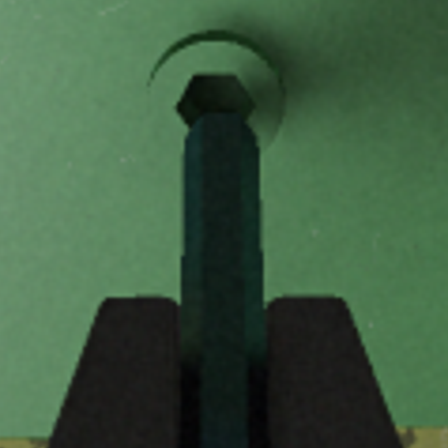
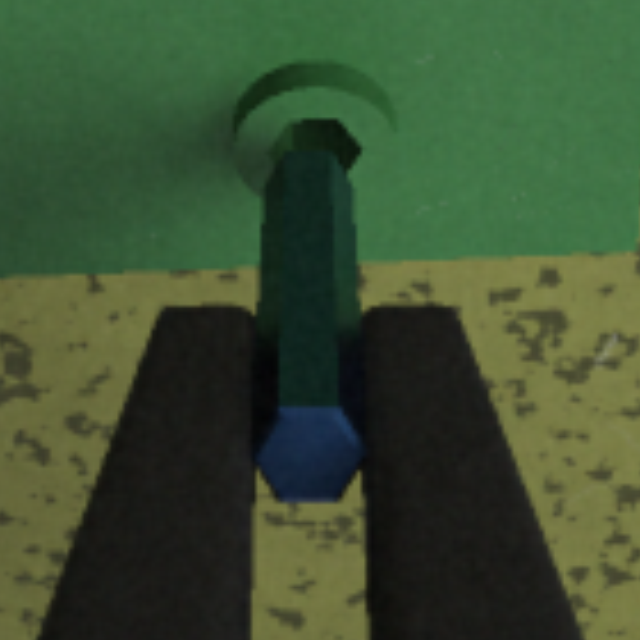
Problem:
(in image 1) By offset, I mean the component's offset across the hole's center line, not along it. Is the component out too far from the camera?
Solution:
Yes
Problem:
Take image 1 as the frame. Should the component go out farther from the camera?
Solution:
No
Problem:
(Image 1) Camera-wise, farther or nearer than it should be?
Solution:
Farther
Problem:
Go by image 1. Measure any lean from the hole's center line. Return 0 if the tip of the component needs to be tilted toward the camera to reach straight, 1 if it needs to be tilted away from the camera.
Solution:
1
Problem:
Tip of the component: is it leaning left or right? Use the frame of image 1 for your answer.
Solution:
Left.
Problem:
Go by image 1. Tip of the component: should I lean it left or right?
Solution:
Right.
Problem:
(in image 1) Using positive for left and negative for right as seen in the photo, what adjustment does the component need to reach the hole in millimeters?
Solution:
+0.7 mm
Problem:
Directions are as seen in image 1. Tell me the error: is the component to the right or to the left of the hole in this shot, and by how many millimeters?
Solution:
To the right, 0.7 millimeters
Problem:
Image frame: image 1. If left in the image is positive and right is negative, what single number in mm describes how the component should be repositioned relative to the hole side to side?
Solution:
+0.7 mm
